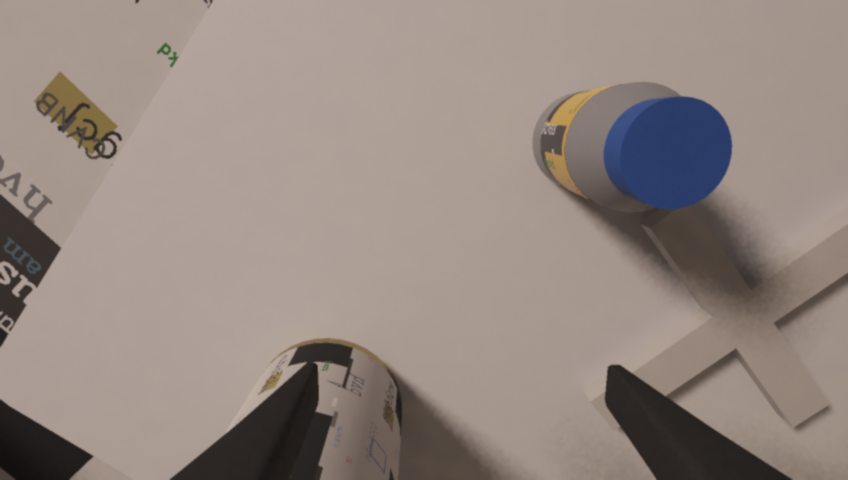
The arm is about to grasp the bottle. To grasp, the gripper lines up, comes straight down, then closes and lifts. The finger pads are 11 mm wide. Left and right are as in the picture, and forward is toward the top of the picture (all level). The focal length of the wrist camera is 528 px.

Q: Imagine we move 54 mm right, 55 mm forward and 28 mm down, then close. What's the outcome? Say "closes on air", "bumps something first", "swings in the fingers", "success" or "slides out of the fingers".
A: success

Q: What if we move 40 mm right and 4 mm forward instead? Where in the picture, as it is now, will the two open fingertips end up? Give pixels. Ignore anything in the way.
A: (491, 364) and (779, 366)

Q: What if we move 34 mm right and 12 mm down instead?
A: (462, 358) and (723, 359)
